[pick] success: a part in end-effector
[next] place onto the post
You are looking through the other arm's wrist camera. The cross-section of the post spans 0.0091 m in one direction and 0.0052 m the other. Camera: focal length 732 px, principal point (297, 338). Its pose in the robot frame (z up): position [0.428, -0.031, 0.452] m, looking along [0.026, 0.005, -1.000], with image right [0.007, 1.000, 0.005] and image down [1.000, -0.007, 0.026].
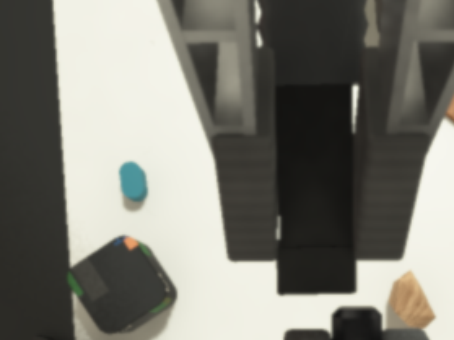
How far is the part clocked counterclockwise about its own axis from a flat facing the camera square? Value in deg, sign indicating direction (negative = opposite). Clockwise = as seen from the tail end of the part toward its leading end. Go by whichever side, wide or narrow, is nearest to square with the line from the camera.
2
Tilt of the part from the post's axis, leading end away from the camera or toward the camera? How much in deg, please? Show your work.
If it were straight, the part would be seen about 79° from end-on
It's seen about 77° from end-on
Its tail end leans 79 - 77 = 2° toward the camera, so its leading end points away from the camera
=> away, 2°
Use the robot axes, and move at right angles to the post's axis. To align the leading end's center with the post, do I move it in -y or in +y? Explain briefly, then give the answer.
Move right ≈ 7.2 mm, along [0.01, 1.00, 0.06]
Move away from the camera ≈ -2.2 mm, along [-0.23, 0.06, -0.97]
y: 7.2 × 1.0 + -2.2 × 0.06 = 7.1 mm
=> +y
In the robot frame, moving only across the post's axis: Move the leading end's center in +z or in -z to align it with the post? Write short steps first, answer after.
Move right ≈ 7.2 mm, along [0.01, 1.00, 0.06]
Move away from the camera ≈ -2.2 mm, along [-0.23, 0.06, -0.97]
z: 7.2 × 0.06 + -2.2 × -0.97 = 2.6 mm
=> +z
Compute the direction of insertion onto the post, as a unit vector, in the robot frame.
[0.97, 0.00, -0.23]
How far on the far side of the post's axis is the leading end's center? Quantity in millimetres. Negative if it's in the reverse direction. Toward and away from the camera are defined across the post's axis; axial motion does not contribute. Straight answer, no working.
2.2
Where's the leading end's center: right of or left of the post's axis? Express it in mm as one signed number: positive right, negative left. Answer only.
-7.2
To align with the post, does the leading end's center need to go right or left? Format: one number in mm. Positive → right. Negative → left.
7.2
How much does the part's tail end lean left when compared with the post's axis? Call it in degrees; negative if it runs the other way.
1
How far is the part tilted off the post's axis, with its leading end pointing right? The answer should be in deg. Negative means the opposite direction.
1
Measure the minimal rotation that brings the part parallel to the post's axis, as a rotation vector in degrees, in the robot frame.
[0, -2, -1]
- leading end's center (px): (316, 288)
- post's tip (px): (356, 307)
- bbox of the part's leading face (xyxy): [276, 282, 357, 296]
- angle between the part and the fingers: 44°
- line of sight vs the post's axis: 78°
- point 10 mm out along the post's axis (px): (357, 250)
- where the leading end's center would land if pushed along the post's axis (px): (316, 304)
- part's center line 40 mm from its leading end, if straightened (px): (316, 47)
